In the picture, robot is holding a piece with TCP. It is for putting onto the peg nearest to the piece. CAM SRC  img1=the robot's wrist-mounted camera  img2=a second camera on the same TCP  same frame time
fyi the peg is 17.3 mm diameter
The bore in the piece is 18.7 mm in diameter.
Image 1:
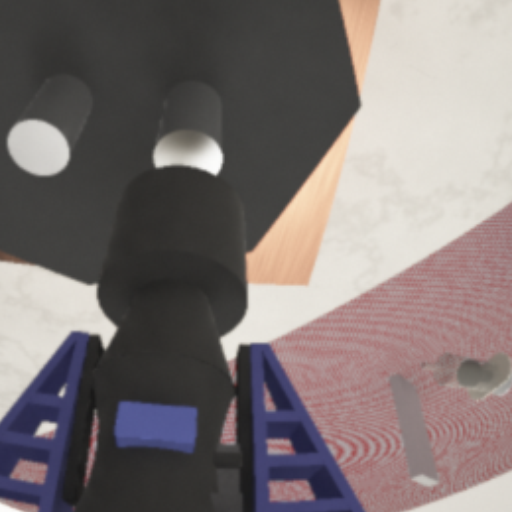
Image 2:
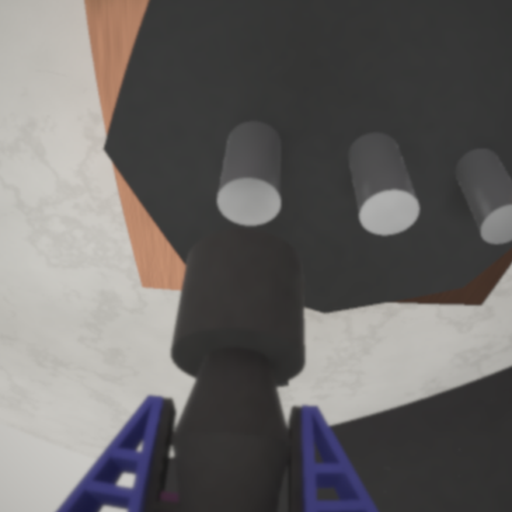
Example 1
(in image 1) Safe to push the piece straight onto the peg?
Yes. It's lined up and straight, so push it straight on.
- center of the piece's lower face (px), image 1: (180, 216)
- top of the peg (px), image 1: (187, 158)
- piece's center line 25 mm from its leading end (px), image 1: (171, 305)
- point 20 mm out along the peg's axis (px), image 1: (182, 209)
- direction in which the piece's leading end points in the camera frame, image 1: [0.03, -0.55, 0.83]
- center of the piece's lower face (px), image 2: (244, 268)
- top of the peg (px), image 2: (249, 202)
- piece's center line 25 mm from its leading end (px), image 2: (237, 364)
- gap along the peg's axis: 22.8 mm
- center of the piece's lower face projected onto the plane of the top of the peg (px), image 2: (250, 203)
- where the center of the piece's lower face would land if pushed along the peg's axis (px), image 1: (186, 157)
